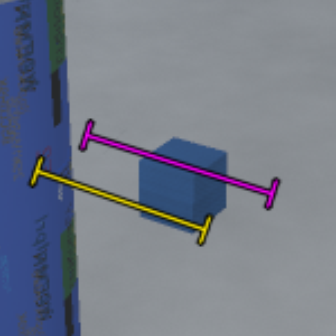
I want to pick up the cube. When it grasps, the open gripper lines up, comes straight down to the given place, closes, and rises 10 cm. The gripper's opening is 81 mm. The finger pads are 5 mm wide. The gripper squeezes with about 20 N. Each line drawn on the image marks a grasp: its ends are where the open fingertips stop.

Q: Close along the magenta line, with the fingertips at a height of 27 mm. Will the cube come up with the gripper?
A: No
